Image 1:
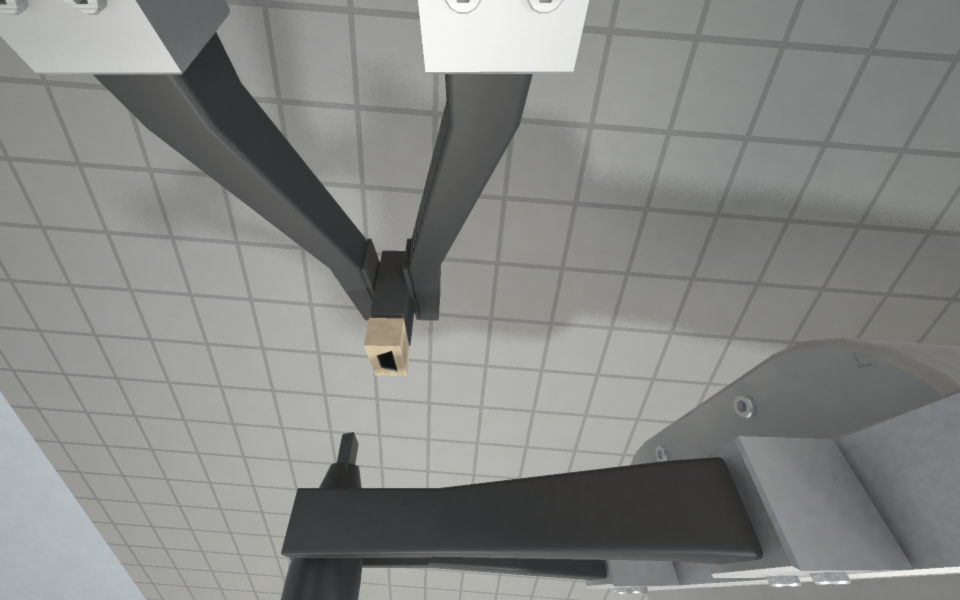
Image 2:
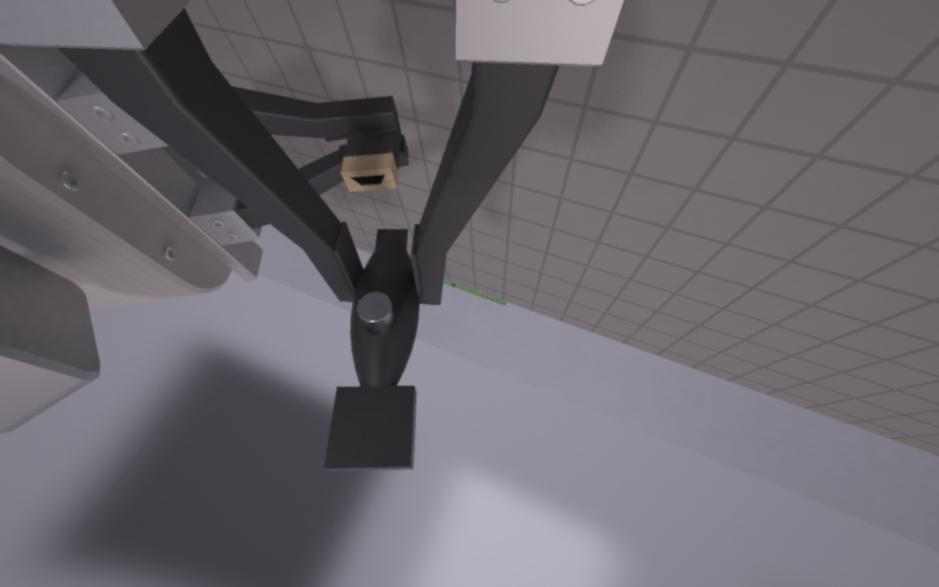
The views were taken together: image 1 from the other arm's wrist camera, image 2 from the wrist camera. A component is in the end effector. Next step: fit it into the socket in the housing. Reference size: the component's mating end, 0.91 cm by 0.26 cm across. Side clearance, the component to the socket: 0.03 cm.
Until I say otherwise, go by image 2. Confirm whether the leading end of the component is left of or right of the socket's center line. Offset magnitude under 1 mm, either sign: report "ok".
right
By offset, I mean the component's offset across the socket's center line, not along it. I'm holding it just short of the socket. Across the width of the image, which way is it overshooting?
To the right.
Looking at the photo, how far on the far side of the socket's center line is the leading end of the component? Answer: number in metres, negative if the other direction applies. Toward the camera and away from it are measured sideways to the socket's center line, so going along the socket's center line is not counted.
0.0042
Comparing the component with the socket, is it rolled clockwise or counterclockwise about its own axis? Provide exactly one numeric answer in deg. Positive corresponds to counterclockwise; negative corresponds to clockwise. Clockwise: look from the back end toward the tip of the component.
-5.4
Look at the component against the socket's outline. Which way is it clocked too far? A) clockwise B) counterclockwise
A
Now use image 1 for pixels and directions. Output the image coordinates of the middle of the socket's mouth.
(387, 361)
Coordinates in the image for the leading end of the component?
(350, 437)
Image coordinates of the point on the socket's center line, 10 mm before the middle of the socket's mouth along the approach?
(380, 405)
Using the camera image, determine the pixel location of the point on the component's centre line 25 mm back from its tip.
(323, 583)
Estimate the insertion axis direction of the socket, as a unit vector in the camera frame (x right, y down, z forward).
[0.00, -0.80, 0.59]
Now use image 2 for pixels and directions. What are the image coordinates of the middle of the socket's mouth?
(369, 180)
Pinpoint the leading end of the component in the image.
(393, 231)
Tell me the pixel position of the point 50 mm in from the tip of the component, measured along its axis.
(376, 402)
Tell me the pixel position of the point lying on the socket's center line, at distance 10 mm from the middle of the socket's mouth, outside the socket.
(365, 205)
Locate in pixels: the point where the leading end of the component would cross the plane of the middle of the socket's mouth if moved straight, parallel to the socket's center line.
(396, 195)
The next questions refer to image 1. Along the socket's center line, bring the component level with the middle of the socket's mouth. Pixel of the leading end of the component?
(362, 374)
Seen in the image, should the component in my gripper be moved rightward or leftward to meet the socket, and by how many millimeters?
Rightward, 5.1 mm
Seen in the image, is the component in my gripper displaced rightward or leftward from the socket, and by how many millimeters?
Leftward, 5.1 mm
